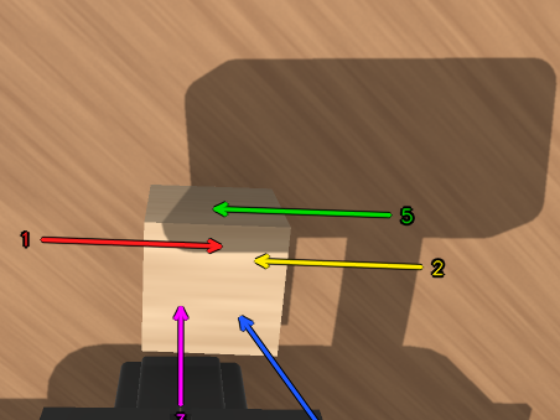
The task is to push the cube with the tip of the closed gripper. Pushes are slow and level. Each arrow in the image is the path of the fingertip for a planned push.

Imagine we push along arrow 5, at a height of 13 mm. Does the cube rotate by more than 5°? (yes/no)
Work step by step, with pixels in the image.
The push goes from (389, 215) to (215, 208).
In the image, it goes mostly left.
The center of mass is at (210, 265).
The push's line passes above the center of mass.
Pushing left, above the center of mass, turns it counterclockwise.
Answer: yes
